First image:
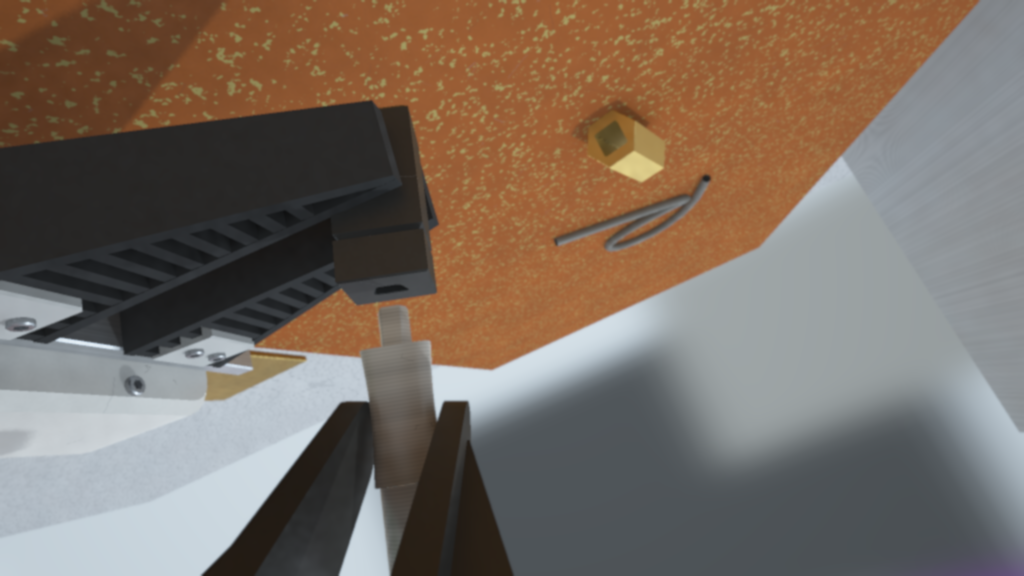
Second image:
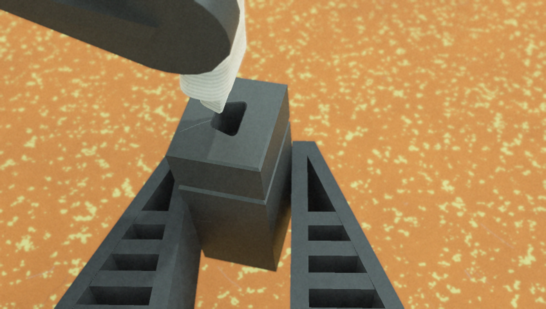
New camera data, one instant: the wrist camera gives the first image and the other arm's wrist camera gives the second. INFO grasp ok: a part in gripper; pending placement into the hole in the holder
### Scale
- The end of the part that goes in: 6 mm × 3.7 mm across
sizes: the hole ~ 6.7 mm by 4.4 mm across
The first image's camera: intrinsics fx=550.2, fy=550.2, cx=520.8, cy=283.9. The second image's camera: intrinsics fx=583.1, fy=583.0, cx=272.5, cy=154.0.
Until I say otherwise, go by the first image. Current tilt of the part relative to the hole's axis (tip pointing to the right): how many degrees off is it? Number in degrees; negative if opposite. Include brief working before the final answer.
Tip at [390, 307]
30 mm back along its center line: [410, 465]
If it were straight, that would be at [406, 466]
The difference has a component of 3.3 px to the right
At about 5.66 px/mm, that's 3.3 / 5.66 = 0.6 mm
Its rear end leans asin(0.6 / 30) = 1° that way, so its tip points to the left
=> -1
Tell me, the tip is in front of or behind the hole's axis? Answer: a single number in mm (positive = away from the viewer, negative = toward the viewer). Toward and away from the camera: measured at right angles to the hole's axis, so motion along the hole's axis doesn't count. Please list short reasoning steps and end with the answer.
The first image: tip at [390, 307], hole at [390, 289]
The second image: tip at [215, 98], hole at [228, 117]
Let g be the gap along the axis, d the offset away from the first image's camera, and s the offset to the right in the first image
s ≈ -0.2 mm
In the first image it looks 3.5 mm out along the axis: 0.95 g + 0.33 d = 3.5
In the second image it looks -1.3 mm across the axis (right is positive): 0.82 d + 0.58 s = -1.3
Solving: g = 4.2 mm, d = -1.4 mm
=> -1.4
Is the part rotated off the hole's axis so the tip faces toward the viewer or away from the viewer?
toward
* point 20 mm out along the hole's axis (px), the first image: [400, 388]
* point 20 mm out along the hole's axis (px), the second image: [207, 20]
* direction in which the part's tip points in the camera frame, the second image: [-0.05, 0.54, 0.84]
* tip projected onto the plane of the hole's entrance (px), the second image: [219, 115]
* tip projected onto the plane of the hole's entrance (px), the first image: [388, 287]
